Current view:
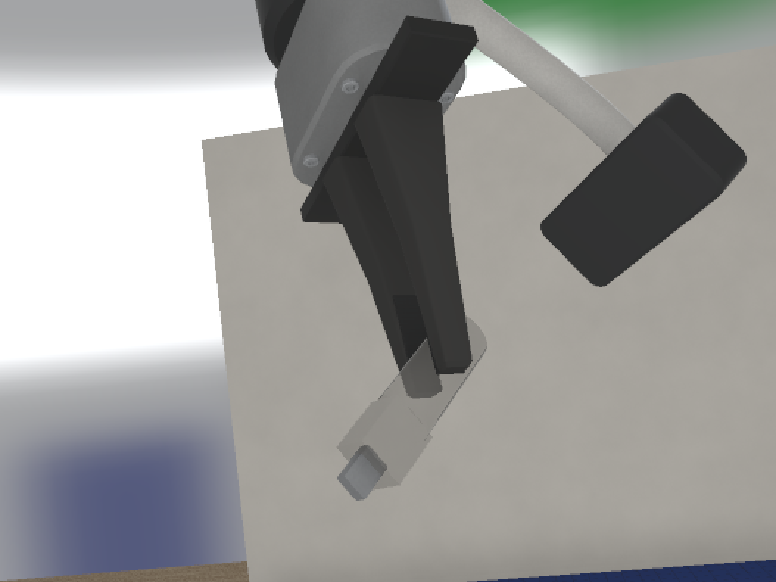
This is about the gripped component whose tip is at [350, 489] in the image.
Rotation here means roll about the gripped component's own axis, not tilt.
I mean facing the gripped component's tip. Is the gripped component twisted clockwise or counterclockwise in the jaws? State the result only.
Clockwise
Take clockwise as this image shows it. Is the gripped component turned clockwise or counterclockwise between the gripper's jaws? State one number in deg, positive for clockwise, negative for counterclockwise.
17
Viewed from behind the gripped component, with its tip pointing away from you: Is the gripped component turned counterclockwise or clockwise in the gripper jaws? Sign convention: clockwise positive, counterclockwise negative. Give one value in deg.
-17
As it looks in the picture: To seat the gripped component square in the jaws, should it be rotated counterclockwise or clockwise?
Counterclockwise
